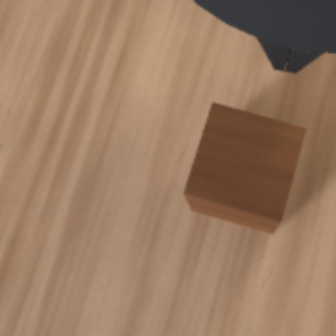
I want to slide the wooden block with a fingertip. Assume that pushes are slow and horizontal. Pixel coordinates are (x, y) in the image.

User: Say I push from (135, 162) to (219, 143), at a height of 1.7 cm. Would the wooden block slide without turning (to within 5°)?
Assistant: No.
